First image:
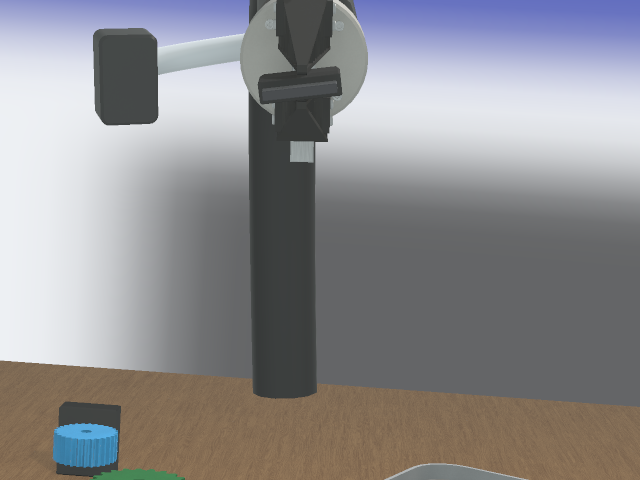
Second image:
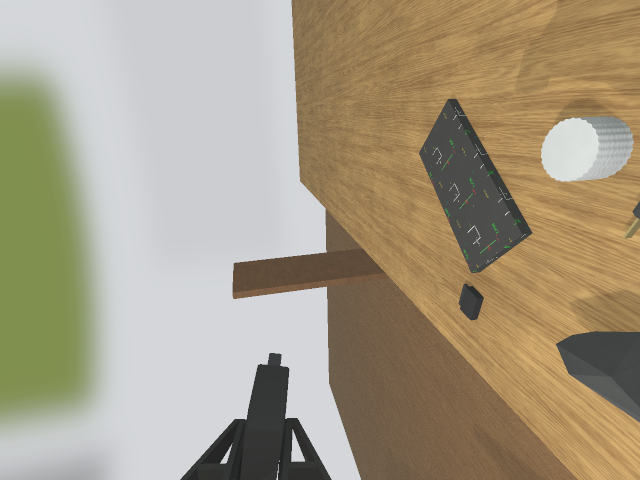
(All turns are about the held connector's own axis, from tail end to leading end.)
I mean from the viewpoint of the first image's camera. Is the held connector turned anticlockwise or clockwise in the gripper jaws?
Anticlockwise

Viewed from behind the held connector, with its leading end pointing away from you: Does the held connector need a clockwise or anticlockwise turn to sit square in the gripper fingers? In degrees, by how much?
7.9° anticlockwise

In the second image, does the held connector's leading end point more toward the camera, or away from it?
Away

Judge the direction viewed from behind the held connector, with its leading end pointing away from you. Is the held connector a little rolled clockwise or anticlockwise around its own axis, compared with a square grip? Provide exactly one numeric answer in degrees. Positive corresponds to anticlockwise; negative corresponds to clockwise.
-7.9

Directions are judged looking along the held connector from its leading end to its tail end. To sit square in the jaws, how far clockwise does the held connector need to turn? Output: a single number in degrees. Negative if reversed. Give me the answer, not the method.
7.9
